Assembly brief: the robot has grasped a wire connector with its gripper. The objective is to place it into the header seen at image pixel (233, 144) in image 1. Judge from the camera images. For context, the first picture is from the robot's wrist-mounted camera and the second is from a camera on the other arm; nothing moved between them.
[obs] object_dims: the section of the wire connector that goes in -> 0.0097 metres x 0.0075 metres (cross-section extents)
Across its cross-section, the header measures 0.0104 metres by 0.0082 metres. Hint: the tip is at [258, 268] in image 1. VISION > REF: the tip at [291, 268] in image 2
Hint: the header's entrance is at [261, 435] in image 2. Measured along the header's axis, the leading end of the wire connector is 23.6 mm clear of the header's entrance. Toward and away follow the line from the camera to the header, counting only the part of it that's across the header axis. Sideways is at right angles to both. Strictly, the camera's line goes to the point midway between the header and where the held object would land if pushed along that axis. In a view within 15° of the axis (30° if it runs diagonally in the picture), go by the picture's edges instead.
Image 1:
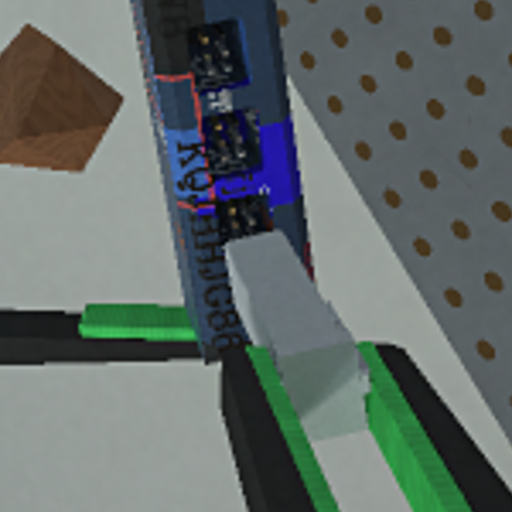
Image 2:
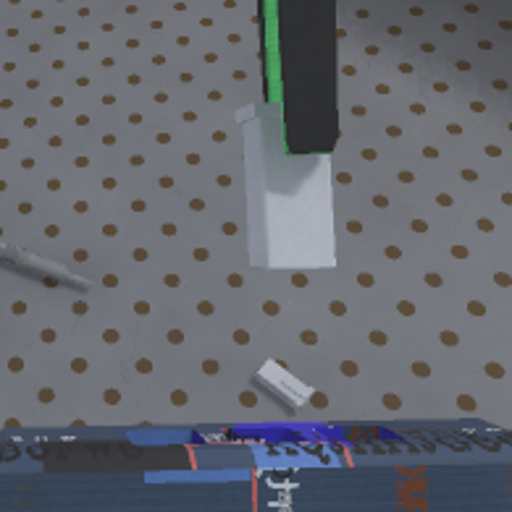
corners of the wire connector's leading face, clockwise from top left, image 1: [222, 241], [282, 227], [294, 295], [235, 308]

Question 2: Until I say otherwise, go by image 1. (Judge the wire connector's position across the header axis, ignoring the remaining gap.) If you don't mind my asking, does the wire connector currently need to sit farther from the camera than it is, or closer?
closer

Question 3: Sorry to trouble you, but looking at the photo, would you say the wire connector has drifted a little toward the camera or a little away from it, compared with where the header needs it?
away
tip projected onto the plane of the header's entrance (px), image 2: [299, 441]
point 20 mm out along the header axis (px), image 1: [274, 218]
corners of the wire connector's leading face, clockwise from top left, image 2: [247, 267], [315, 266], [337, 268], [266, 270]
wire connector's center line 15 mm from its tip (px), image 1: [299, 345]
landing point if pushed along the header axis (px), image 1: [212, 174]
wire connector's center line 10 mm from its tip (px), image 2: [288, 196]
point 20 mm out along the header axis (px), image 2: [255, 292]

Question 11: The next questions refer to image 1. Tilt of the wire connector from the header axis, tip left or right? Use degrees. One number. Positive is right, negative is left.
-1

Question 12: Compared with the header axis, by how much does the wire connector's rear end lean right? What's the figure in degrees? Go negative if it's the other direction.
+1

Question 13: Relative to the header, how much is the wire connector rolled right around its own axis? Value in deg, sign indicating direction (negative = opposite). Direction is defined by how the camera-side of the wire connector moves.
-1

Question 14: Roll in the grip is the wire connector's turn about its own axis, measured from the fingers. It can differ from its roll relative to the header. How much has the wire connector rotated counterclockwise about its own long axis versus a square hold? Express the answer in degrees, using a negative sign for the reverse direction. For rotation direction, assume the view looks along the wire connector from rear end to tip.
+12

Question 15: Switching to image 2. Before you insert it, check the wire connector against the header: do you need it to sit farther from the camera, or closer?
Farther
